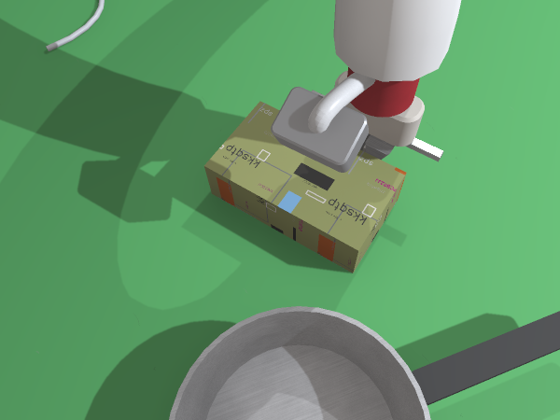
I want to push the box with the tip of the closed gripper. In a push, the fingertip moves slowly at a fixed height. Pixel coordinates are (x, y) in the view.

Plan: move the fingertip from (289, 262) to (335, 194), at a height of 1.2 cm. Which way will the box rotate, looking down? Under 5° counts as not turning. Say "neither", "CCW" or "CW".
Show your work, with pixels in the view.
In the view, it goes mostly up.
The center of mass is at (304, 183). Projected to the push's height, it's at (304, 190).
The push's line passes right of the center of mass.
Pushing up, right of the center of mass, turns it counterclockwise.
Answer: CCW
